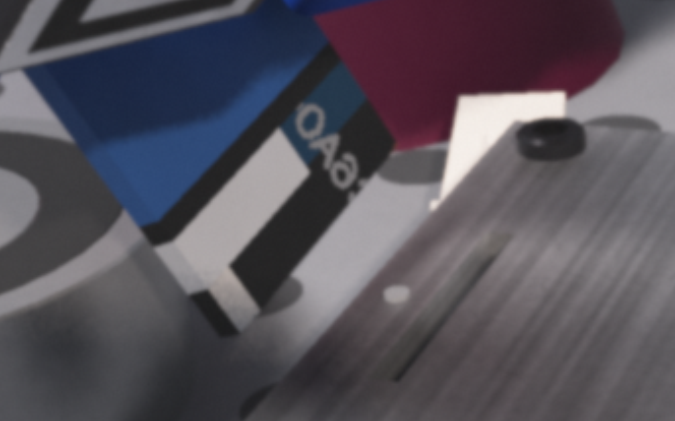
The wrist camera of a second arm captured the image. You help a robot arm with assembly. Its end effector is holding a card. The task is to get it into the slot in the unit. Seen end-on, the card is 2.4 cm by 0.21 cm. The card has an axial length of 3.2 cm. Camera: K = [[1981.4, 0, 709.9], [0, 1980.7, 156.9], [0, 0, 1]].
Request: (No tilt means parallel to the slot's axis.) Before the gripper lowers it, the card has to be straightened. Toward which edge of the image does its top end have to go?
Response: Right
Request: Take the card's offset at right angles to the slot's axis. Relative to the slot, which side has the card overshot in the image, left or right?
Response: Left
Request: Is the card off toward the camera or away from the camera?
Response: away from the camera
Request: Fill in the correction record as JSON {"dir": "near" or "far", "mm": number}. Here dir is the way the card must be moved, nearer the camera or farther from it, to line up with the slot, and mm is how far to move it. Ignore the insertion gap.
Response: {"dir": "near", "mm": 3}
